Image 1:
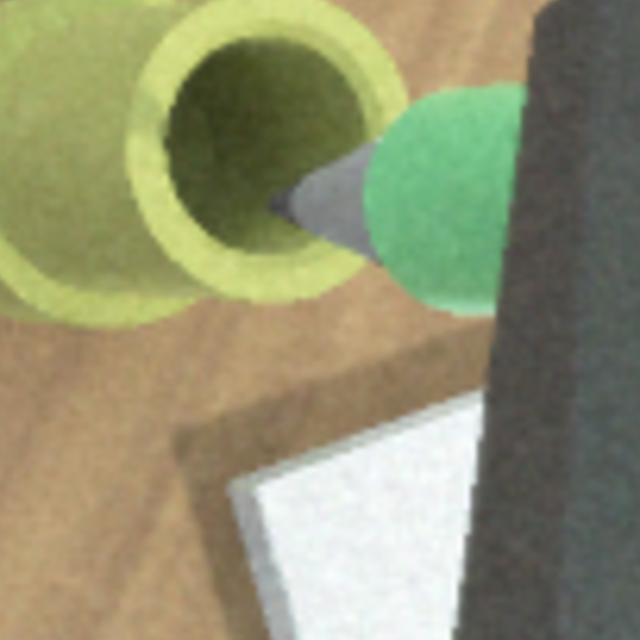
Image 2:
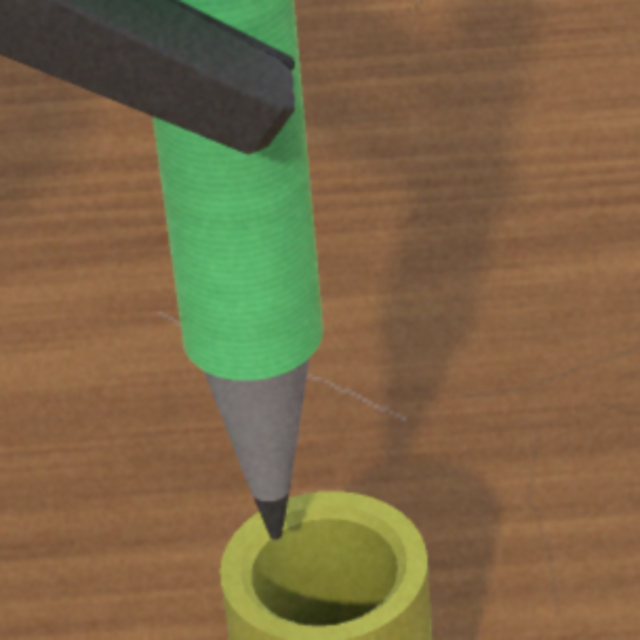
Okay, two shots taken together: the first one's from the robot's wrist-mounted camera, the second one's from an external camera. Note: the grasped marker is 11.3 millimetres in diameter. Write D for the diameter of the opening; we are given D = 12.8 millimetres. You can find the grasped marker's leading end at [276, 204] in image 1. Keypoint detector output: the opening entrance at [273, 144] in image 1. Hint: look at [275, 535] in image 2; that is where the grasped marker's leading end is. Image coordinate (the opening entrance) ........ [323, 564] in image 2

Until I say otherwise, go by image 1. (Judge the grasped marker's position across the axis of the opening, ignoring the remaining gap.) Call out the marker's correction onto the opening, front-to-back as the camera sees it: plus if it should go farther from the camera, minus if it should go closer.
+1.8 mm
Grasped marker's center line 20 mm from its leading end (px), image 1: [442, 201]
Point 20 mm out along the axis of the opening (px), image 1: [435, 135]
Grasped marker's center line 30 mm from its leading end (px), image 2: [244, 261]
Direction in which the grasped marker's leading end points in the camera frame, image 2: [0.05, 0.81, 0.58]
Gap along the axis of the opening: 4.0 mm
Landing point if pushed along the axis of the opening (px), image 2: [279, 568]
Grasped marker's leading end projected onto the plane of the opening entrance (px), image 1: [247, 205]
